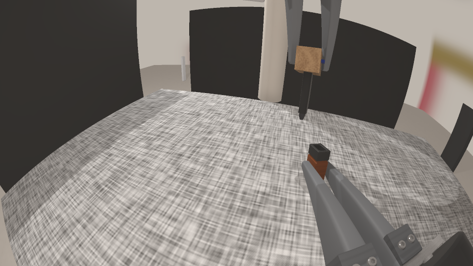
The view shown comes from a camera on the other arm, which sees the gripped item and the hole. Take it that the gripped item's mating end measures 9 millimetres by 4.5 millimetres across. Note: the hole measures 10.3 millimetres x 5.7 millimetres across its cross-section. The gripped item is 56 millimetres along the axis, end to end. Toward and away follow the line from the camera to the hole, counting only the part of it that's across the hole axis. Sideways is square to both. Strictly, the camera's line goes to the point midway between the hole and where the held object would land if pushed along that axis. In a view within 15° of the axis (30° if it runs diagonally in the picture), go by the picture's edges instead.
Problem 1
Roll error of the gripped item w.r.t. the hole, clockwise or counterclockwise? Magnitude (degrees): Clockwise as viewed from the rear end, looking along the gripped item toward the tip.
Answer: Hard to tell from this view: somewhere between 40° clockwise and 3° counterclockwise. A closer look or another angle would help.
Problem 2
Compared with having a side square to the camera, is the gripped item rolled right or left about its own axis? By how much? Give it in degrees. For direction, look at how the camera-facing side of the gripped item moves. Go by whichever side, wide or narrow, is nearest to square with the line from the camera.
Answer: Hard to tell from this view: somewhere between 17° left and 26° right. A closer look or another angle would help.
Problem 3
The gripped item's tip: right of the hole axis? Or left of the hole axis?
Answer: Left
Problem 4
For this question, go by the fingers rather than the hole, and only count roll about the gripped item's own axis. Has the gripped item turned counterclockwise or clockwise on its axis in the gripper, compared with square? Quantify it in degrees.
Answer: Unclear from this view: probably between 40° clockwise and 3° counterclockwise. I'd look again from closer, or from another side.
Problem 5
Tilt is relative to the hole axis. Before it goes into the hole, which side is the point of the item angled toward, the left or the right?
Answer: It's angled toward the left.
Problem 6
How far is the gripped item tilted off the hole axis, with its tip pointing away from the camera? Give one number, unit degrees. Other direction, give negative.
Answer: -2
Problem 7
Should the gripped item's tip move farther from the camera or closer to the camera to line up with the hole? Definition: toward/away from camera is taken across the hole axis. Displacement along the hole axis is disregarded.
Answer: Closer
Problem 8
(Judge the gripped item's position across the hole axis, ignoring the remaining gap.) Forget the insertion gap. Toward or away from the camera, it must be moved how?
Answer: Toward the camera
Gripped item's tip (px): x=301, y=119
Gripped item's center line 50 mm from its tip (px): x=310, y=57
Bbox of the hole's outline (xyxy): [312, 144, 327, 150]
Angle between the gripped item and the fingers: 0°
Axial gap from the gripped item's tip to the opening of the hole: 10.7 mm
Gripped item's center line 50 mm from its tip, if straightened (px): x=305, y=56
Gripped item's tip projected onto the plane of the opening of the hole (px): x=300, y=131
